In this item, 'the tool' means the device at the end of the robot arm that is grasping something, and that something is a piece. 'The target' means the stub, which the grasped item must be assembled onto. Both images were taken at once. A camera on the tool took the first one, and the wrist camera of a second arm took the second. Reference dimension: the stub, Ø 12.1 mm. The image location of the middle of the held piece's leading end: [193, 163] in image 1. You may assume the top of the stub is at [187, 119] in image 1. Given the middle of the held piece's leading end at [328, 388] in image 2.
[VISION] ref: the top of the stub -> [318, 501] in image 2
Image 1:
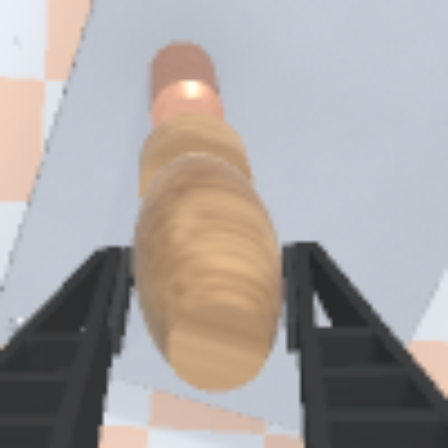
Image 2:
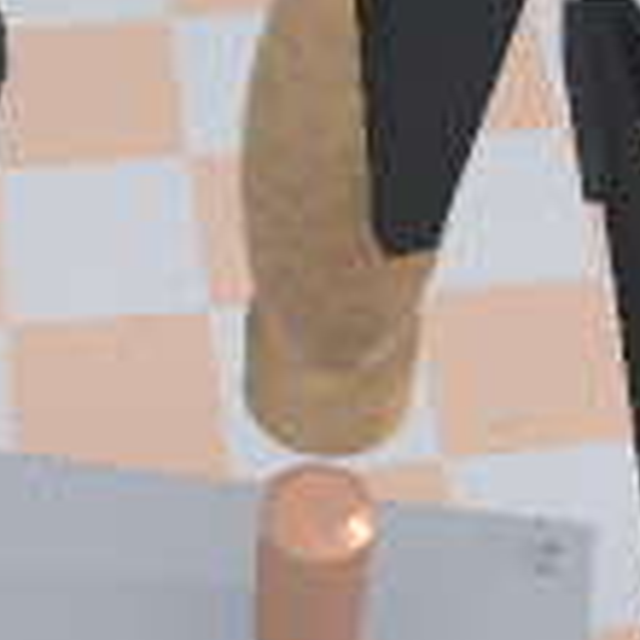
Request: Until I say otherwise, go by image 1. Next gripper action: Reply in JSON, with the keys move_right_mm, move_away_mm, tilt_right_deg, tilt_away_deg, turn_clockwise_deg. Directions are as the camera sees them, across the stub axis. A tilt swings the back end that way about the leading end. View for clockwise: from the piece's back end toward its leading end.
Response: {"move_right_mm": 0.0, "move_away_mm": -0.1, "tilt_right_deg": 0, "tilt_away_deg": 0, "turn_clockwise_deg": 0}
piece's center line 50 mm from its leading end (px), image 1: [214, 318]
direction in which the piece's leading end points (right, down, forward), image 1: [-0.01, -0.43, 0.90]
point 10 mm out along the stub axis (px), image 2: [323, 447]
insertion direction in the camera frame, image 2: [0.01, 0.68, 0.73]
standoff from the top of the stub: 20 mm
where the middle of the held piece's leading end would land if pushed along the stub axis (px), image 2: [317, 501]
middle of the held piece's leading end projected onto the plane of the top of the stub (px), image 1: [187, 120]
